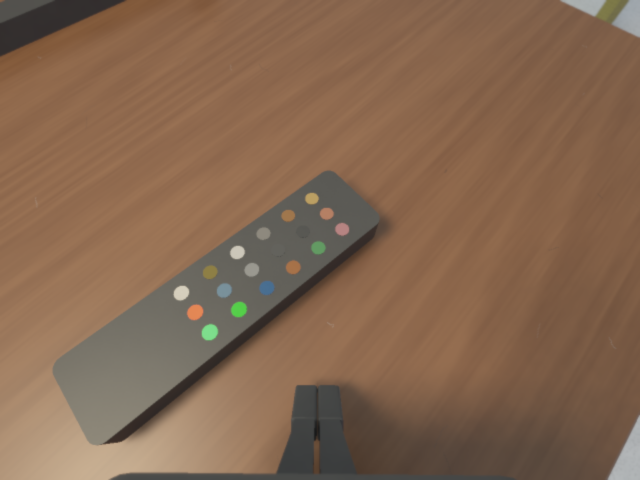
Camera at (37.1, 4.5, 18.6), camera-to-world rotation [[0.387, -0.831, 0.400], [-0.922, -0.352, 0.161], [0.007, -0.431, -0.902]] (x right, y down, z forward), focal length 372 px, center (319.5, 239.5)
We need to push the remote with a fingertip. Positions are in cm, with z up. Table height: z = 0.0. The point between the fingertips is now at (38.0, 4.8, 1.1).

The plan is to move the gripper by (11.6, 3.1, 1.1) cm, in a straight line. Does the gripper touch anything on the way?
Yes

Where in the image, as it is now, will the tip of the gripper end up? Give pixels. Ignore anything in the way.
(347, 157)

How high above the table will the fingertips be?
2.2 cm
